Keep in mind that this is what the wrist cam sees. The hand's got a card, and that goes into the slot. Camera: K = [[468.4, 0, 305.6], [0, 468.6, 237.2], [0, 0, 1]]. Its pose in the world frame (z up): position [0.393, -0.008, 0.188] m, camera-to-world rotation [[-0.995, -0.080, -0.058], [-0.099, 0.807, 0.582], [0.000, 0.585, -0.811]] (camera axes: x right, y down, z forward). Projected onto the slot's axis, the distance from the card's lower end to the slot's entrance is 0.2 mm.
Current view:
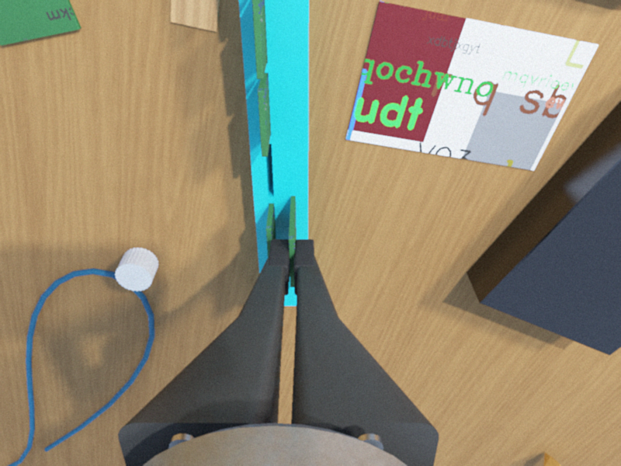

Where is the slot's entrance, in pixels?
(269, 171)
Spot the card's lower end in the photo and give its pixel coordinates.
(293, 218)
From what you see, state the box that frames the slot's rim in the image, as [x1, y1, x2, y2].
[265, 143, 274, 196]
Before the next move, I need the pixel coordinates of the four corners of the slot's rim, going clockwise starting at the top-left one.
(265, 143), (271, 143), (274, 196), (267, 196)
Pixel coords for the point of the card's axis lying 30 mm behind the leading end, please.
(292, 261)
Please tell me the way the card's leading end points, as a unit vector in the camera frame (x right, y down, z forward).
[0.00, -0.58, 0.81]
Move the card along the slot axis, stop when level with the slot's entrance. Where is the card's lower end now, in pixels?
(293, 218)
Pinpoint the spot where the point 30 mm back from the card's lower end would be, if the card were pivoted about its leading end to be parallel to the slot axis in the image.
(292, 261)
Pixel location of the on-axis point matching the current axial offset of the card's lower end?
(269, 171)
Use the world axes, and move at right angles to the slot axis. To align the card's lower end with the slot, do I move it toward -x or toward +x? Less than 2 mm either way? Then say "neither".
+x
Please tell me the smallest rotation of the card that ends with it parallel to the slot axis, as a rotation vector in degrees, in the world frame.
[0, 0, 0]
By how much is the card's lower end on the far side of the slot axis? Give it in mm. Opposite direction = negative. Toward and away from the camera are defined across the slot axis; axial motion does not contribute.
22.5
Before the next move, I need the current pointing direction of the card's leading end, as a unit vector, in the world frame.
[0.00, 0.00, -1.00]
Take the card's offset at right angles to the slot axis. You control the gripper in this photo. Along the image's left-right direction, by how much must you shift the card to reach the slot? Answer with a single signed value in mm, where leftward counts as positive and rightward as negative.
+11.9 mm
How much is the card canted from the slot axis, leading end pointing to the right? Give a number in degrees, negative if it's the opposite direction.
0
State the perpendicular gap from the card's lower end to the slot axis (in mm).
25.4 mm
